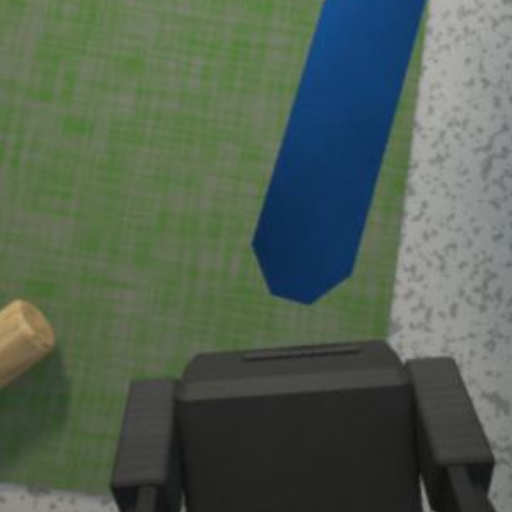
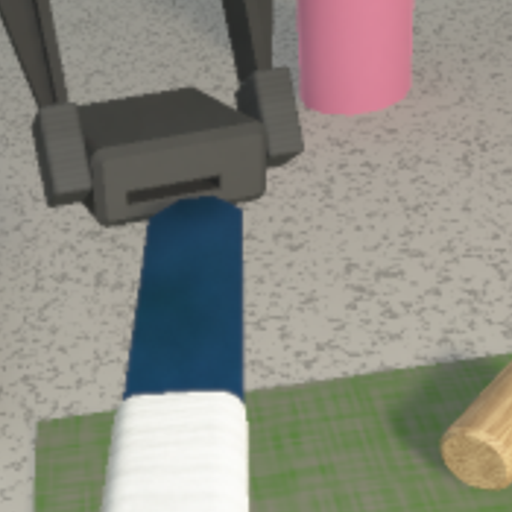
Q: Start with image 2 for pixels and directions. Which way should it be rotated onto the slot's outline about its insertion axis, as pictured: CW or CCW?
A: CW

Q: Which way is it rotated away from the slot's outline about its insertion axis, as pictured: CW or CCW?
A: CCW

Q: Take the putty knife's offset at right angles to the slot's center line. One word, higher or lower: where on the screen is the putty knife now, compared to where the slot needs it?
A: higher

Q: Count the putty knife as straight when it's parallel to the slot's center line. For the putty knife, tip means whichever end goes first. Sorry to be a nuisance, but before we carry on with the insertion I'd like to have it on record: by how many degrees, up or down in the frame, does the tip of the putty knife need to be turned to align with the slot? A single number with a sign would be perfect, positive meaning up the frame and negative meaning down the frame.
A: -12°

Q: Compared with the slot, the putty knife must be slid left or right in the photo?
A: Left

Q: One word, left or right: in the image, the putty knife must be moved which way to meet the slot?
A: left

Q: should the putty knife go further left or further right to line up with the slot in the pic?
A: further left

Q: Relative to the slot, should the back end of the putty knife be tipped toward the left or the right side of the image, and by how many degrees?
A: Toward the right side, 20 degrees

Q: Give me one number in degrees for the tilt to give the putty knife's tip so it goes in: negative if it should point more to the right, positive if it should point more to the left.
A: +20°

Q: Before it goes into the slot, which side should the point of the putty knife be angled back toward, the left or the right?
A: It should be angled back toward the left.
